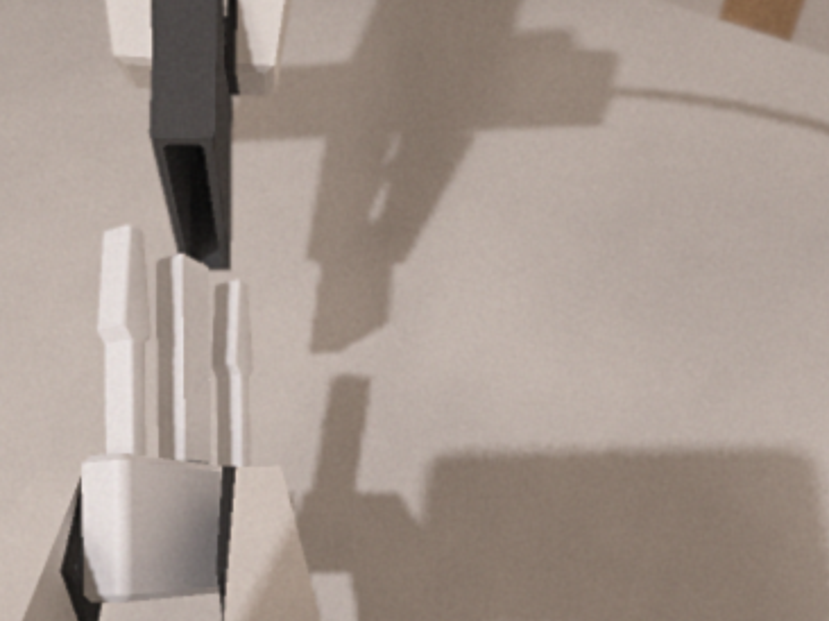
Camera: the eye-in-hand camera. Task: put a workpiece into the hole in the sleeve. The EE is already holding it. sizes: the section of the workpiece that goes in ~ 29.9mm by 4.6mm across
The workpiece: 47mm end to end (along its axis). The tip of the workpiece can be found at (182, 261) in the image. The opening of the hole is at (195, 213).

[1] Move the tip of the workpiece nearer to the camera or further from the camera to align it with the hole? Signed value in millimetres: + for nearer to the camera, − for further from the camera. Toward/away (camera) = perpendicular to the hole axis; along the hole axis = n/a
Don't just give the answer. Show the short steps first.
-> Leading end at (182, 261), hole at (195, 213)
Gap along the axis ≈ 12.9 mm
Pushed straight in, it lands at (184, 181)
Its miss has a component of 31.2 px nearer to the camera
Scale that way ≈ 4.16 px/mm
Offset = 31.2 / 4.16 = 7.5 mm
Final answer: -7.5
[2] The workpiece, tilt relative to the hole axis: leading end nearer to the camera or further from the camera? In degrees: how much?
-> Nearer, 11 degrees
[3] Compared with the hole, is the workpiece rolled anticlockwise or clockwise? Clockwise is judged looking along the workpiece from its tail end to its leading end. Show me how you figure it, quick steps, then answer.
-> Across its leading end, its midline runs from (169, 264) to (195, 258)
Matched to the hole, that would run from (165, 261) to (198, 261)
So it's rolled about 31° anticlockwise
Final answer: Anticlockwise
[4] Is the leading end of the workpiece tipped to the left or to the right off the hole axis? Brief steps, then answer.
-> Leading end at (182, 261)
30 mm back along its center line: (185, 472)
If it were straight, that would be at (177, 464)
The difference has a component of 8.3 px to the right
At about 7.39 px/mm, that's 8.3 / 7.39 = 1.1 mm
Its tail end leans asin(1.1 / 30) = 2° that way, so its leading end points to the left
Final answer: Left
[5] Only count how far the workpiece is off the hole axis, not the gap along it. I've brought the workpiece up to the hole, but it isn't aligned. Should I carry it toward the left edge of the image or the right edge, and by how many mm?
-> The right edge, 1.8 mm
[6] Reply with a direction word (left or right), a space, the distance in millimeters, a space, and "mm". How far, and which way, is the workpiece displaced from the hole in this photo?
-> left 1.8 mm
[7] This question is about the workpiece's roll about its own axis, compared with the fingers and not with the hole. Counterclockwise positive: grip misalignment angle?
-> +31°
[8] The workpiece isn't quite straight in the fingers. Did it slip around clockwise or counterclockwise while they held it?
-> It slipped around counterclockwise, 31 degrees.
